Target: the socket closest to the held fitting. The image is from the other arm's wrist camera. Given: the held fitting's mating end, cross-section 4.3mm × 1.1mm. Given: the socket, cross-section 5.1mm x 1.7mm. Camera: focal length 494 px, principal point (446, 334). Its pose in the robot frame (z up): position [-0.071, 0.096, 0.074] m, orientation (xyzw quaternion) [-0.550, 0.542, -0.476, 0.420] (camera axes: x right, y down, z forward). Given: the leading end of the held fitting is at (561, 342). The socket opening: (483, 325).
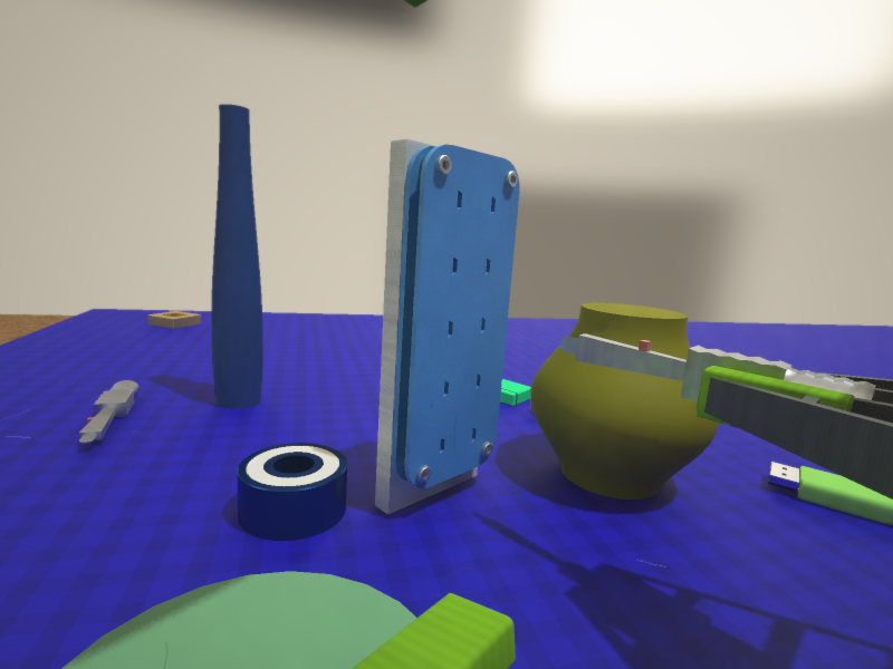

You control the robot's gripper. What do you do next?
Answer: It's lined up and straight, so guide it straight in.
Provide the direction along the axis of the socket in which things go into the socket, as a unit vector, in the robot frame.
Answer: [0.74, 0.68, 0.00]
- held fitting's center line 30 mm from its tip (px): (677, 369)
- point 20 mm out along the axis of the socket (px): (538, 337)
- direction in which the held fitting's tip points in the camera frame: [-0.71, -0.18, 0.68]
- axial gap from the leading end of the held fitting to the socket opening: 27.5 mm
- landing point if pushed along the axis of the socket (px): (483, 325)
